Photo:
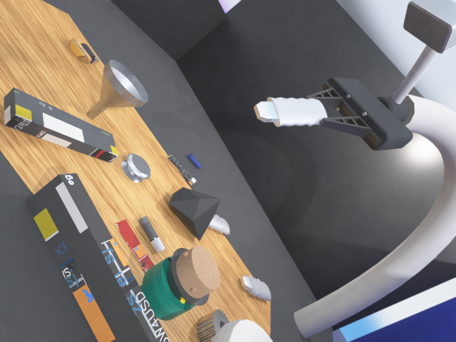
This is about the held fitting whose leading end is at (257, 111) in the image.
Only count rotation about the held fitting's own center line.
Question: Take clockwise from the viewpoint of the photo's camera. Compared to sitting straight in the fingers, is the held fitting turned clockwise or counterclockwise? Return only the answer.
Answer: Clockwise

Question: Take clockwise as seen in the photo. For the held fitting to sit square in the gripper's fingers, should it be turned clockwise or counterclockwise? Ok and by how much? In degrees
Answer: 16° counterclockwise
